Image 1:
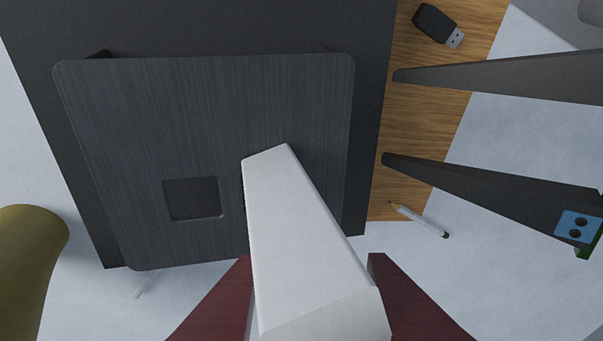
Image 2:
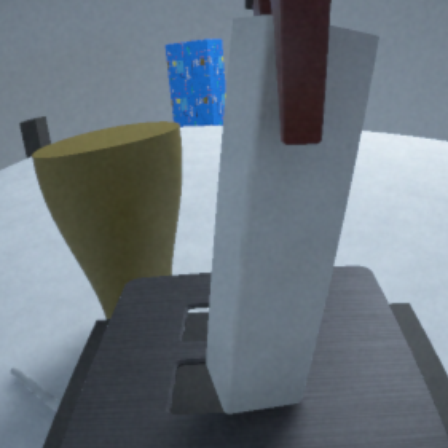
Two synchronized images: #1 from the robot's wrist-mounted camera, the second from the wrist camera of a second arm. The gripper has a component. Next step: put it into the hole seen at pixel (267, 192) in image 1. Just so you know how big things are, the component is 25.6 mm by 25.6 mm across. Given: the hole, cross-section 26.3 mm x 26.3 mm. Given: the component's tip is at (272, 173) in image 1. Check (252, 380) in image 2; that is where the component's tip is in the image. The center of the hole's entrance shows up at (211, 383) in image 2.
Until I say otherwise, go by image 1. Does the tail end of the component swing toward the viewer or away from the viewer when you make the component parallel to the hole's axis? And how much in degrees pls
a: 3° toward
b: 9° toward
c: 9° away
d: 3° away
c
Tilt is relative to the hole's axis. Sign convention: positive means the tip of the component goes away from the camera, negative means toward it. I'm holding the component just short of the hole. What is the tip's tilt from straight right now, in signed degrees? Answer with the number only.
9
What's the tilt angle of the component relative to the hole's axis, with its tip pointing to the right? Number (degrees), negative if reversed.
-2
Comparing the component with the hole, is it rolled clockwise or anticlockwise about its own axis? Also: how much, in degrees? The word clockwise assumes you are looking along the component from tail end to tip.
Anticlockwise, 17°
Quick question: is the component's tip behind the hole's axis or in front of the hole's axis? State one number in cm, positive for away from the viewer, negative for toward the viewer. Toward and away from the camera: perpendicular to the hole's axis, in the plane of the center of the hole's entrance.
-1.33
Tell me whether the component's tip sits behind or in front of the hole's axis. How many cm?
In front, 1.33 cm
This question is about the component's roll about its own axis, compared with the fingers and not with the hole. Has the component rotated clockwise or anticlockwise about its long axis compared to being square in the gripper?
Anticlockwise
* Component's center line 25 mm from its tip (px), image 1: (280, 193)
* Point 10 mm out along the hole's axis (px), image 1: (269, 203)
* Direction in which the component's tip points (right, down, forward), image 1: [-0.21, -0.35, 0.91]
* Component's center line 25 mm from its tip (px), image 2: (262, 315)
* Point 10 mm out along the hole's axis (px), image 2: (208, 359)
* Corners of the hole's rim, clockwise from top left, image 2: (177, 361), (250, 357), (251, 408), (168, 412)
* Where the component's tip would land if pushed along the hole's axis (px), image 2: (253, 387)
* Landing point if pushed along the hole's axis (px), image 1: (272, 170)
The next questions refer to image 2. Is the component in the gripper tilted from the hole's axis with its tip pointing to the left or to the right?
Left
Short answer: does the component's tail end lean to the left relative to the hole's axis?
No
